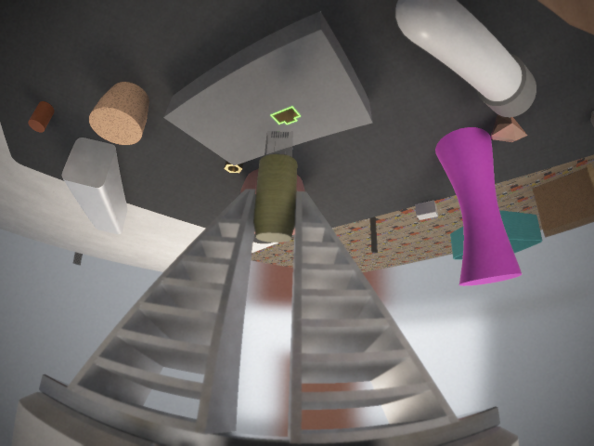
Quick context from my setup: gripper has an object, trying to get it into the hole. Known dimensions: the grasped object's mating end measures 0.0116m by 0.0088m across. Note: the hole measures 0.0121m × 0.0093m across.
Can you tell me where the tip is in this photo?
(280, 135)
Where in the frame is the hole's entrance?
(285, 115)
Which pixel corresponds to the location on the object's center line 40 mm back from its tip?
(274, 217)
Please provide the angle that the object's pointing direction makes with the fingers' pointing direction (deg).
22 degrees
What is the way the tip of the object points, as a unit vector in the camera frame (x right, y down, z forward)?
[0.02, -0.93, 0.37]
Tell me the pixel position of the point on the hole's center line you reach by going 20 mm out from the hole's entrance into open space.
(282, 146)
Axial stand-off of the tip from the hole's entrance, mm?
19 mm
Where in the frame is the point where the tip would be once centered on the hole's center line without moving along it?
(282, 144)
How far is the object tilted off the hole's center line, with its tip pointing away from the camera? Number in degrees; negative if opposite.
1
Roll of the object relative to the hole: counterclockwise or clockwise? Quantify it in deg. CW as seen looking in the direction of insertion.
clockwise, 32 degrees
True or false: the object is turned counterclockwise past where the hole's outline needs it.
False
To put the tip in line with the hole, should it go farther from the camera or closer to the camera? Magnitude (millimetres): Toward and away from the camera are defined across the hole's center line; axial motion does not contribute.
farther, 7 mm
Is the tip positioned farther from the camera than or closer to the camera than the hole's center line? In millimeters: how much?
closer, 7 mm
